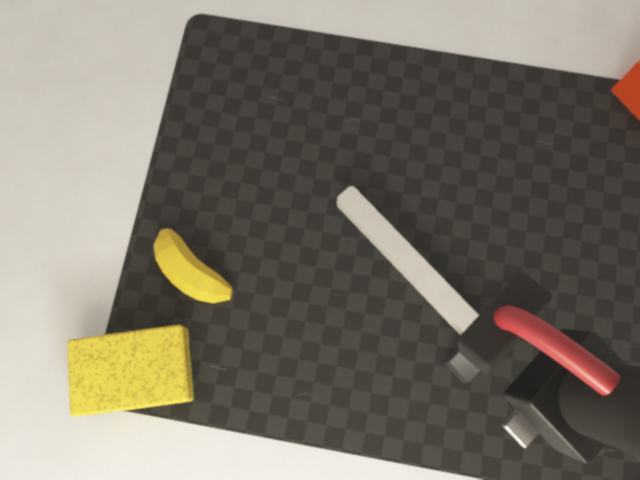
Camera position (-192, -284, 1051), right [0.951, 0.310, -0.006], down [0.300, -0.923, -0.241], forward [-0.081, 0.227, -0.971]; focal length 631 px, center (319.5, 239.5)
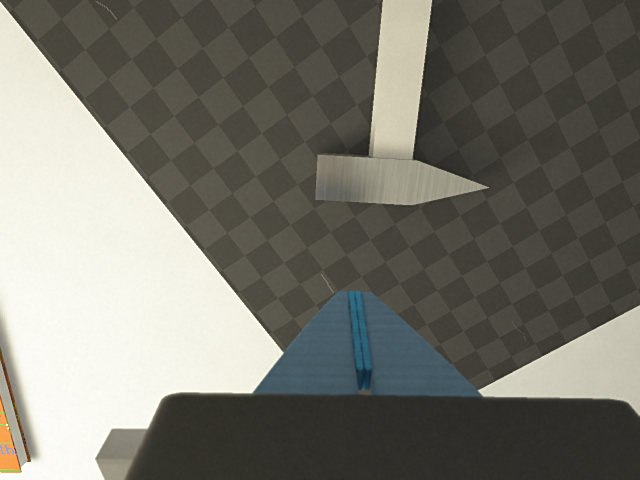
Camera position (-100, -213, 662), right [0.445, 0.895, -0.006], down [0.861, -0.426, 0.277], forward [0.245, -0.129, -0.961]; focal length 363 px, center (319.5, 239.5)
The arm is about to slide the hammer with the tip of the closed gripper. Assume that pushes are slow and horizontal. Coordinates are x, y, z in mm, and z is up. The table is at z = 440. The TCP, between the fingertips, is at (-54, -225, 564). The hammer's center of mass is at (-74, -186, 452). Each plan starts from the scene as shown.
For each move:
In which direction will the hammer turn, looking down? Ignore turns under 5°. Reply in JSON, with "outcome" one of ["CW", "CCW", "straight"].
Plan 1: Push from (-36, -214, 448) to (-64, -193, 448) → {"outcome": "straight"}
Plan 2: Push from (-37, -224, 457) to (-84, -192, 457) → {"outcome": "CW"}
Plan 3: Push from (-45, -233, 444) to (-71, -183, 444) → {"outcome": "straight"}
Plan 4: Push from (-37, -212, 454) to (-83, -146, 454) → {"outcome": "CCW"}
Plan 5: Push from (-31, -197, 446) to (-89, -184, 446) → {"outcome": "straight"}
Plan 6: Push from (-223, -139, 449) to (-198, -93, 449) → {"outcome": "CW"}
